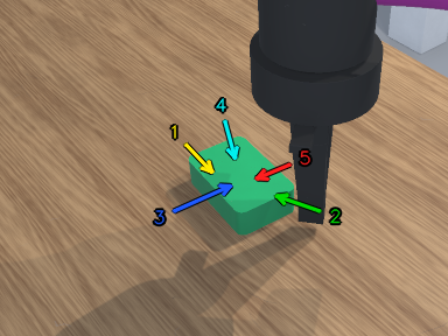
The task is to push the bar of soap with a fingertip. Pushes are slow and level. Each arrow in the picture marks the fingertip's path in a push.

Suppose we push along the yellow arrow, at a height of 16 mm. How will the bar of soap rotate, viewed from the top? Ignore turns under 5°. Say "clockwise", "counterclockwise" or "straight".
counterclockwise
